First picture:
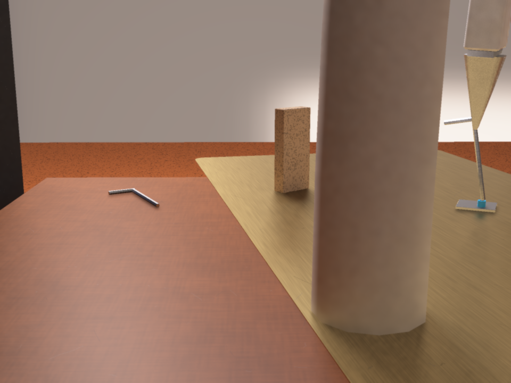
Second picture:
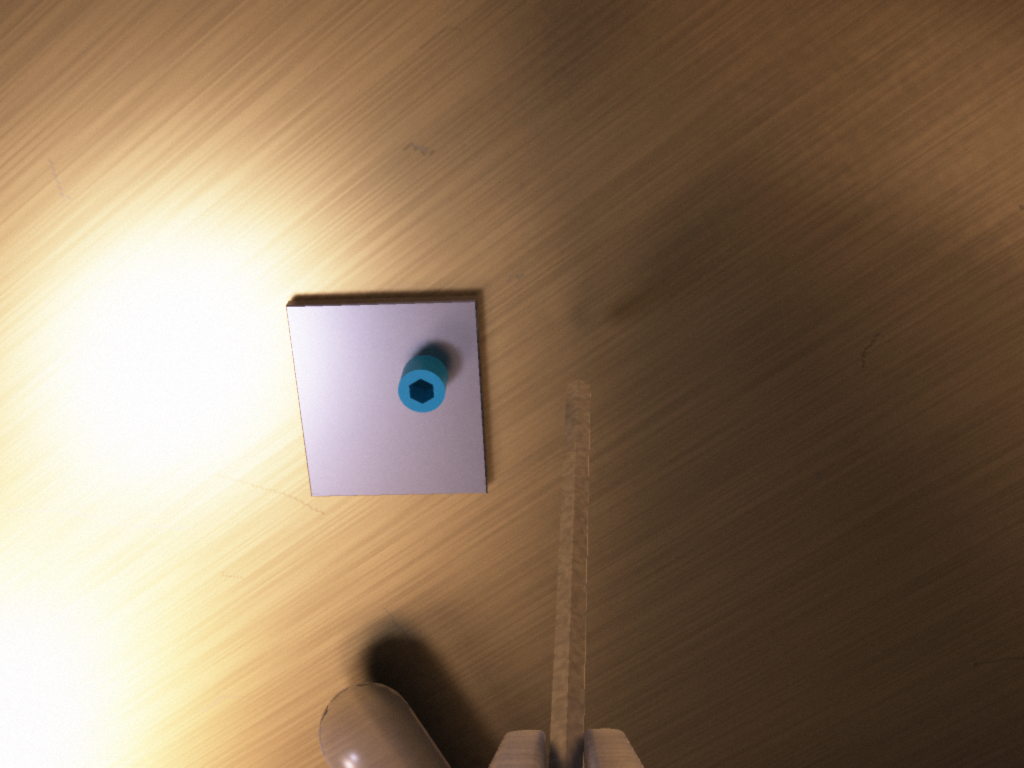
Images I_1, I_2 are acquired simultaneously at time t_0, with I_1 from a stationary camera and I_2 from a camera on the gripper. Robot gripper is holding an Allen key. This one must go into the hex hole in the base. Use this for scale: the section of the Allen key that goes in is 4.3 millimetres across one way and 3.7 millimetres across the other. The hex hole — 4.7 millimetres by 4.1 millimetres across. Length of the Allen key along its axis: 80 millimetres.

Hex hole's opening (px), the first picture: [481, 200]
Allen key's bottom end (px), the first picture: [483, 200]
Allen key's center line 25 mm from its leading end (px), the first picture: [480, 174]
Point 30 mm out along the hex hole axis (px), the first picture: [484, 170]
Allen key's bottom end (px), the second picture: [578, 389]
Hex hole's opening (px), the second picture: [421, 391]
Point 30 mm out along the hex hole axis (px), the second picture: [399, 480]
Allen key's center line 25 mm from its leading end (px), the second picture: [575, 491]
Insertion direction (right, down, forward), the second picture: [0.03, -0.42, 0.91]
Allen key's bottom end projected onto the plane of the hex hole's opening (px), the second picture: [577, 372]
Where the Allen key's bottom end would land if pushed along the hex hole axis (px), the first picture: [482, 206]
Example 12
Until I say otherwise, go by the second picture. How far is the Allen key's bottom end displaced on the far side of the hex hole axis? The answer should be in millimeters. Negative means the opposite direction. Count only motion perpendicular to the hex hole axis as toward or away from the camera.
-6
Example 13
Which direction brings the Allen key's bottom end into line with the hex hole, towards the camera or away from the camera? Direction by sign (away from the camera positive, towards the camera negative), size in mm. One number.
6
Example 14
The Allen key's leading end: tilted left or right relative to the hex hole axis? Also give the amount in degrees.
1 degree right
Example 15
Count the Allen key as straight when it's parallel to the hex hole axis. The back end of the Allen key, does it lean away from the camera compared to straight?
Yes
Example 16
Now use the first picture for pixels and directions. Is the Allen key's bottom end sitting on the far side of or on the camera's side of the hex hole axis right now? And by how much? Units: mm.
26 mm to the camera's side
